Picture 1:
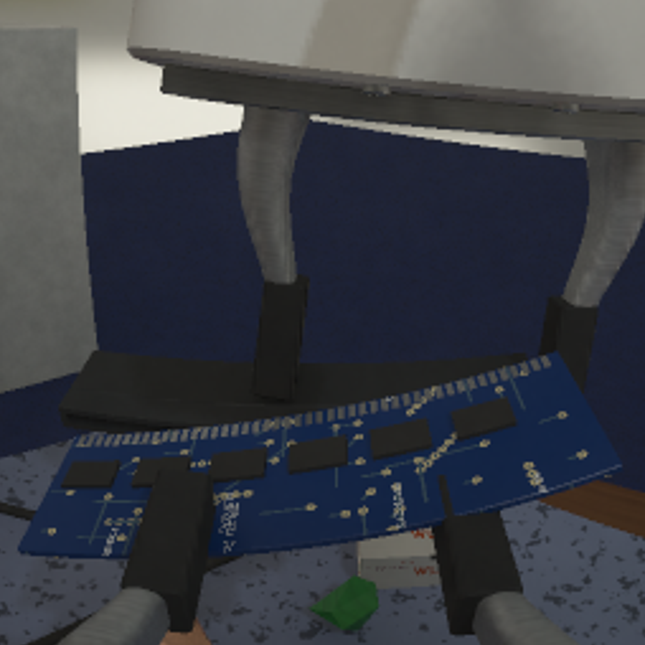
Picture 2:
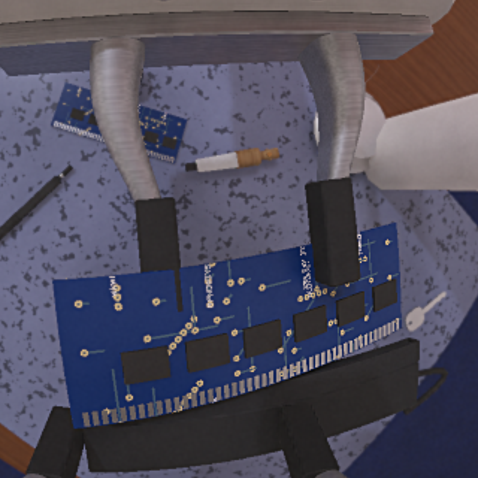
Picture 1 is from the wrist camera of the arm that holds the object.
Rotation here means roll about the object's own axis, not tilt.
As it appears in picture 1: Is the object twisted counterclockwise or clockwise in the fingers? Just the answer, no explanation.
Counterclockwise
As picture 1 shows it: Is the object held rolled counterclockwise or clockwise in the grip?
Counterclockwise
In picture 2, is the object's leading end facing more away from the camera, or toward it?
Away
